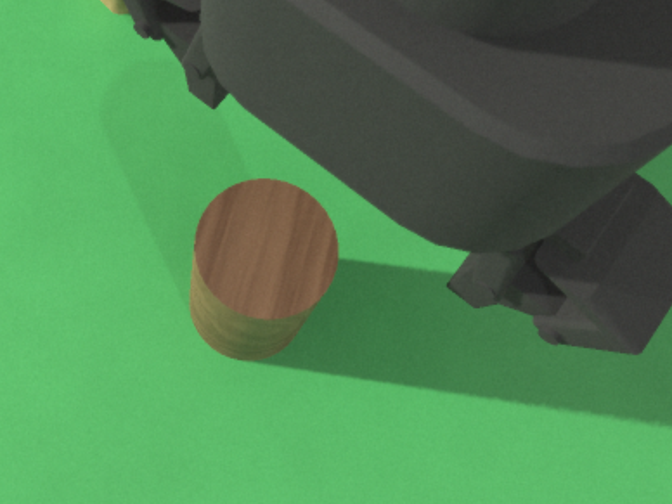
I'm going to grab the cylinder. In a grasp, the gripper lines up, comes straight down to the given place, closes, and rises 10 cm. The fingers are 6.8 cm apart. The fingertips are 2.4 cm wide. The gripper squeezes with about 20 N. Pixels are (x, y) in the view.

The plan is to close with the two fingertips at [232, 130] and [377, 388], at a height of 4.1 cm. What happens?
It's held firmly, and lifts cleanly.
